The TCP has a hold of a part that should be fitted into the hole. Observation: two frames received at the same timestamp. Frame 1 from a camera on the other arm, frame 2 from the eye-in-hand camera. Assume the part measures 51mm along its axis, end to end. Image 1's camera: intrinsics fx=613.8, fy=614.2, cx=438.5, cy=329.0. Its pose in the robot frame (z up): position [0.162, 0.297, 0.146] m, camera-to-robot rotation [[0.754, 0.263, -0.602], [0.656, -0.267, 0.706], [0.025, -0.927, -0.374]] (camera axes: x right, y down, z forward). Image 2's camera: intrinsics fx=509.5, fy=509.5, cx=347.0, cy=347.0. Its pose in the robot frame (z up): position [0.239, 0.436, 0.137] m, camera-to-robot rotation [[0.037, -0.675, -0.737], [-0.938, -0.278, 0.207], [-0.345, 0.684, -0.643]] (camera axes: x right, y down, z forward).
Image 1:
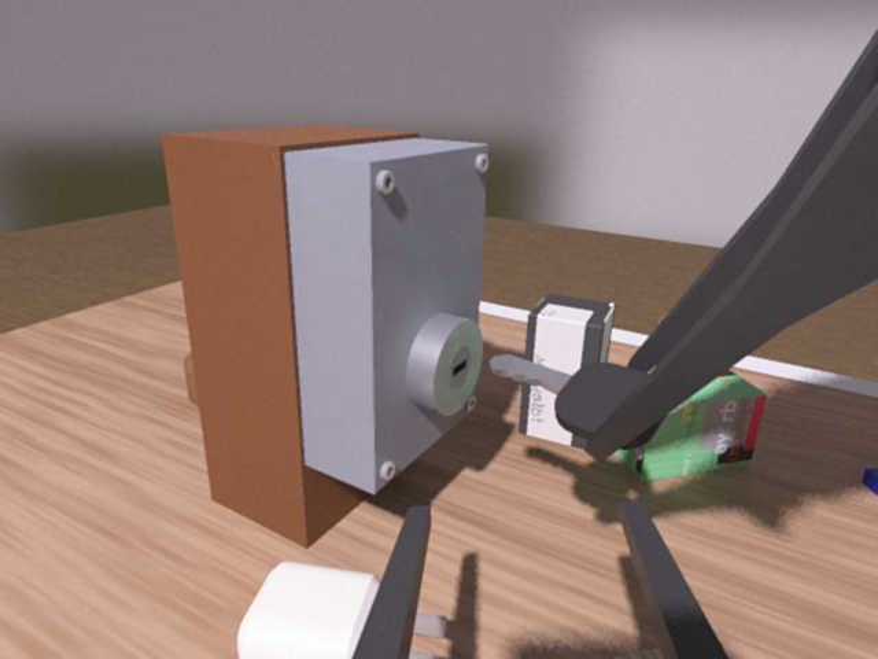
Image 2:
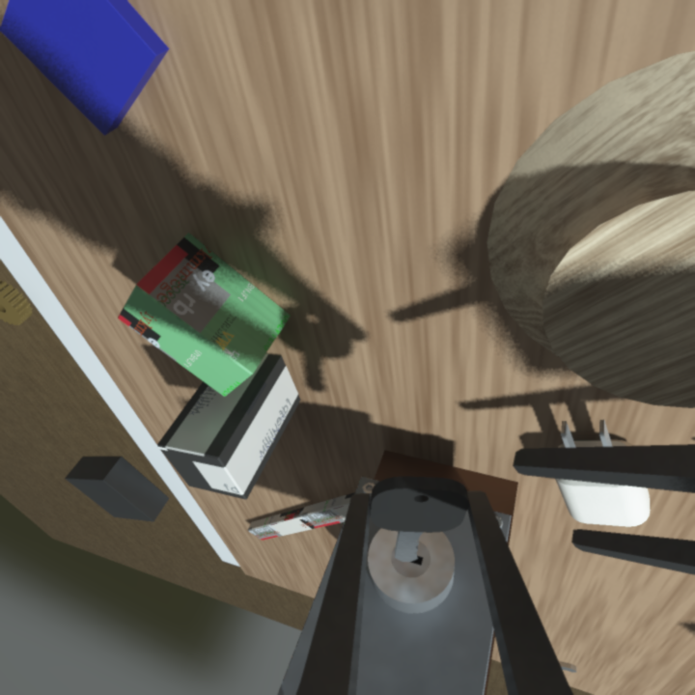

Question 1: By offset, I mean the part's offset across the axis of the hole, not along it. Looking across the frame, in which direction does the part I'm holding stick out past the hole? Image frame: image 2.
To the left.
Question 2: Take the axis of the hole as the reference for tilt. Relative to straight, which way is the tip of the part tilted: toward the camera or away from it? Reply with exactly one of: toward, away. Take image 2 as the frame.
away
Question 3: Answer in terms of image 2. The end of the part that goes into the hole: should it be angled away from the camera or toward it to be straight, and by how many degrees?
Toward the camera, 2°
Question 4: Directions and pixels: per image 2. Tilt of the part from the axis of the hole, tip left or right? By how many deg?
Left, 7 deg
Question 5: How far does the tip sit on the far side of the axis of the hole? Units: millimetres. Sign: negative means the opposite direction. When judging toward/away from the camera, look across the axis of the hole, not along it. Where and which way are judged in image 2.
-5
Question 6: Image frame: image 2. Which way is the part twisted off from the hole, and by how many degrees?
Counterclockwise, 18°
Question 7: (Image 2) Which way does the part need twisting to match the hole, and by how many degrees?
Clockwise, 18°
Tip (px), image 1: [492, 362]
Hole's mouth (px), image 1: [459, 367]
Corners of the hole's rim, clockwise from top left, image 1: [452, 368], [466, 358], [466, 367], [452, 377]
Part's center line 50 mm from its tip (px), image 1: [657, 418]
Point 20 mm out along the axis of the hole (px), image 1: [518, 384]
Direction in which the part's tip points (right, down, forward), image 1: [-0.78, -0.25, 0.58]
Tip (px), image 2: [405, 558]
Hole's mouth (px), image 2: [410, 557]
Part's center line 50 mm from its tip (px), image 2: [422, 484]
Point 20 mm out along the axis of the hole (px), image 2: [408, 532]
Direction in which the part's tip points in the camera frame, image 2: [0.00, 0.69, 0.73]
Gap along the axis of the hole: 11 mm
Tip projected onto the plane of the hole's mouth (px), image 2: [407, 571]
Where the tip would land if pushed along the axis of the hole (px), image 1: [460, 353]
